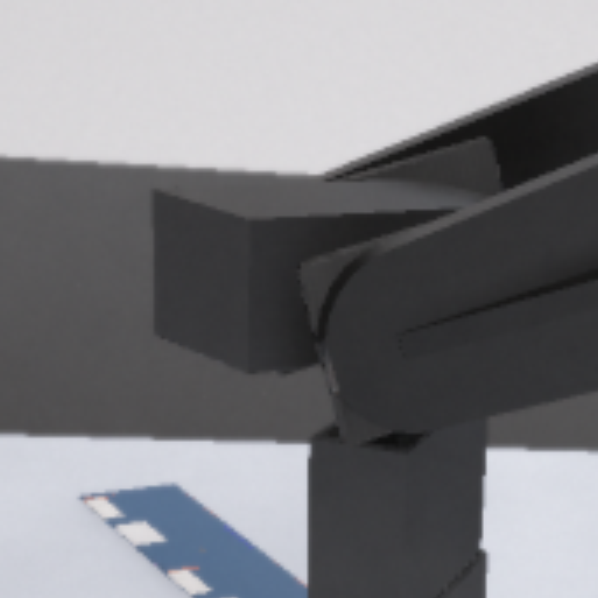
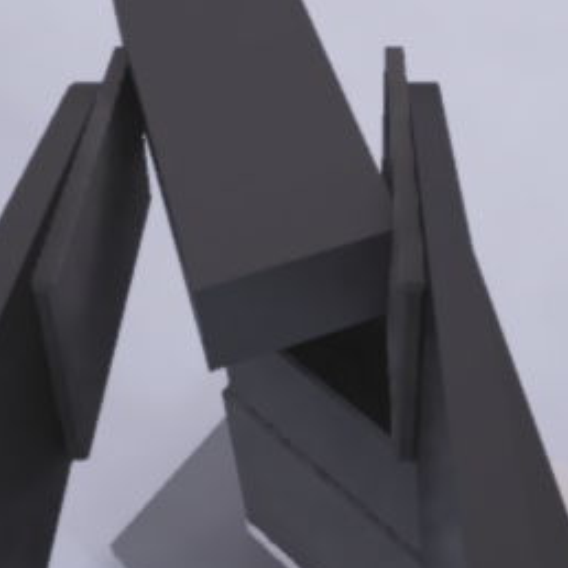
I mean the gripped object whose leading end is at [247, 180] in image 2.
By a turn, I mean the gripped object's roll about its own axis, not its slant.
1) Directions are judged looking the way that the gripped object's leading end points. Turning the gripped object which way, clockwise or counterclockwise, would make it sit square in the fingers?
Clockwise

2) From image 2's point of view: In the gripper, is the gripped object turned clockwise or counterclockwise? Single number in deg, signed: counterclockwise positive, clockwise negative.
20

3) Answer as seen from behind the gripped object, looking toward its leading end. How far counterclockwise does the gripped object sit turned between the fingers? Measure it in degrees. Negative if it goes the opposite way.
20

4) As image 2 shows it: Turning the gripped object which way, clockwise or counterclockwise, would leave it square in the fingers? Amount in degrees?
20° clockwise
